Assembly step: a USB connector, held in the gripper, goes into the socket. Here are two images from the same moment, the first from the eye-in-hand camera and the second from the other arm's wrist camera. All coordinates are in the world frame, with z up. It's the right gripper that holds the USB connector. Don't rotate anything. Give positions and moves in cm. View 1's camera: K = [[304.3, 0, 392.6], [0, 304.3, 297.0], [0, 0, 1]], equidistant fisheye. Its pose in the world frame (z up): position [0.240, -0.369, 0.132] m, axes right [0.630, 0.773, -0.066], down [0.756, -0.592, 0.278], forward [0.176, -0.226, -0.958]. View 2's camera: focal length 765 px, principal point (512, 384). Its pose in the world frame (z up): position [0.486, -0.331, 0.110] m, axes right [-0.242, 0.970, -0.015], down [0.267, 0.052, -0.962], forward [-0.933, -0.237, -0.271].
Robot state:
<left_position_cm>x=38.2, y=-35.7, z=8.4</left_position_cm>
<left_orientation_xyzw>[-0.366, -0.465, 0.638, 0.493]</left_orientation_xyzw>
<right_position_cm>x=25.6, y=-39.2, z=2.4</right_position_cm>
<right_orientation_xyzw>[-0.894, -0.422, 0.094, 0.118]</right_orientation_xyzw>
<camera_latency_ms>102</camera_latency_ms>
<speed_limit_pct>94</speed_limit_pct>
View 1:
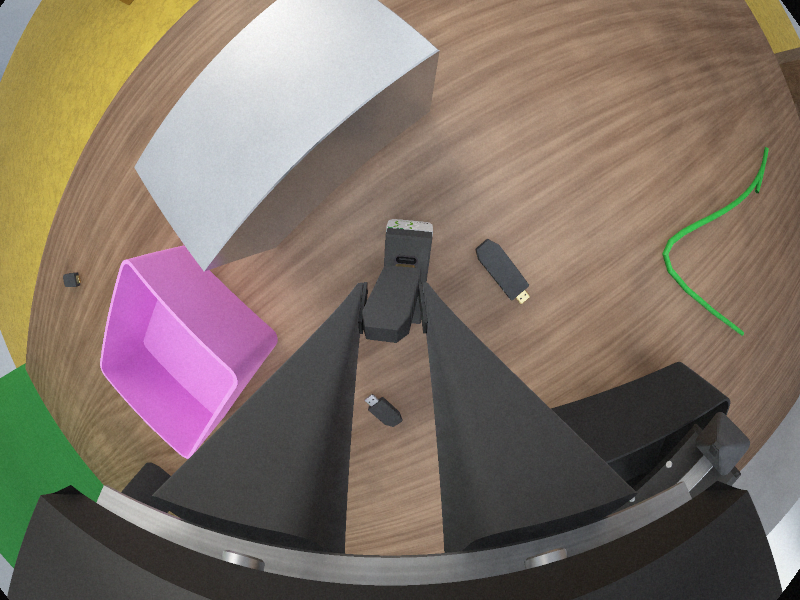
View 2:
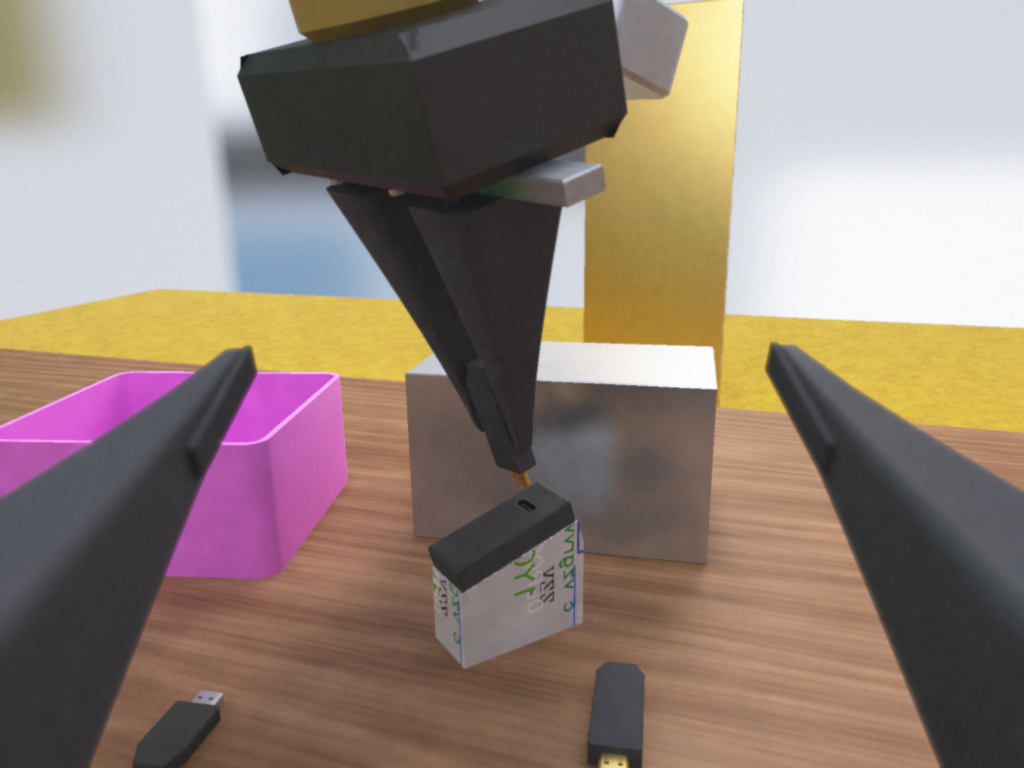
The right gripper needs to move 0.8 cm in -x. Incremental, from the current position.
x=-0.8, y=0.0, z=0.0

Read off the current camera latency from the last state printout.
102 ms

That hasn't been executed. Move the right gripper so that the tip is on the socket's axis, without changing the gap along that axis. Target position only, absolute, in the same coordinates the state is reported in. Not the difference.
x=25.7, y=-39.3, z=2.4
